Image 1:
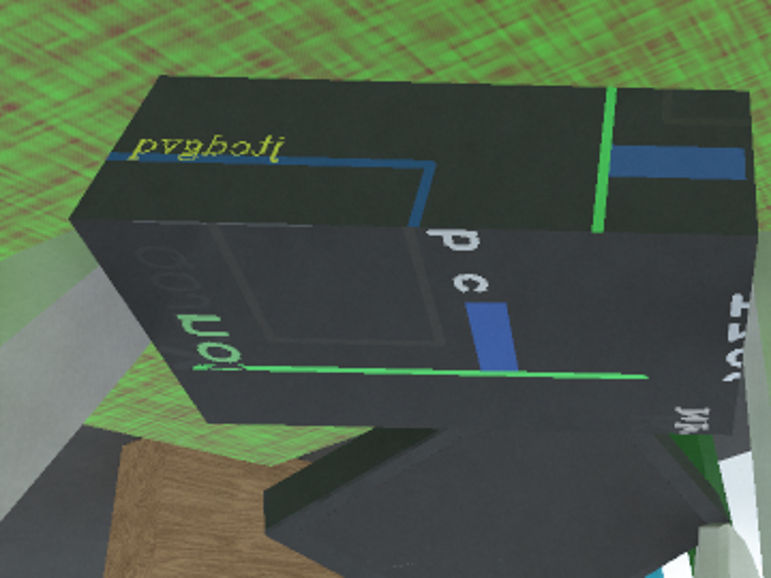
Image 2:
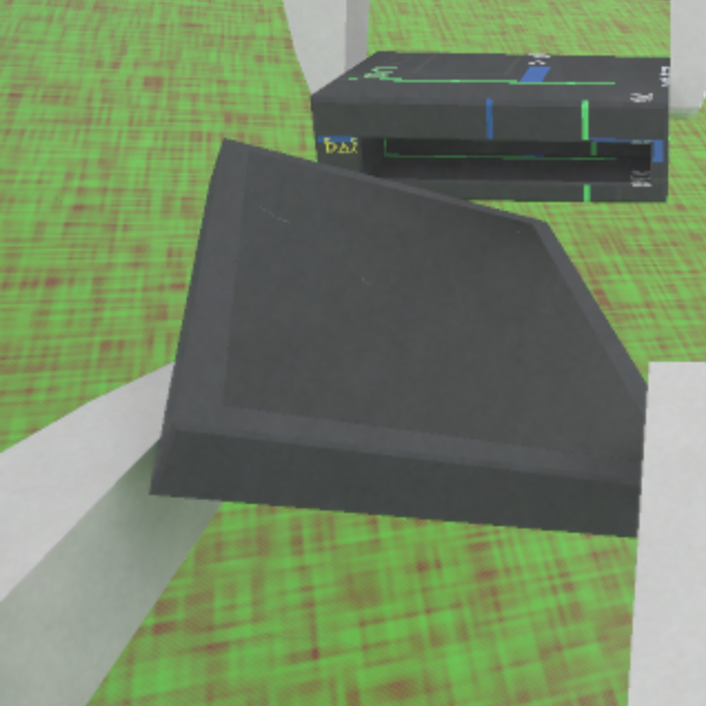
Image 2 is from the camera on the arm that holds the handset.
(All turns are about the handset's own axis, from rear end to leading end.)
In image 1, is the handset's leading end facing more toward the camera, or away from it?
toward

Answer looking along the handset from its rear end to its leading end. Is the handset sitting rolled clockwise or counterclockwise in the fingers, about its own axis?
clockwise

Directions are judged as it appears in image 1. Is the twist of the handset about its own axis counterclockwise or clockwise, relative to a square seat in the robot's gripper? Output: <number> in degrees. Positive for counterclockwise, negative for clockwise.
23

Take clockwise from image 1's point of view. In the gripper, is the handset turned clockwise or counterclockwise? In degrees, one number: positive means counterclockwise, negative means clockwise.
23

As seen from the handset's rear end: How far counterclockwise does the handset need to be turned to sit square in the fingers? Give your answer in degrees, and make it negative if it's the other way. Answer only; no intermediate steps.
23
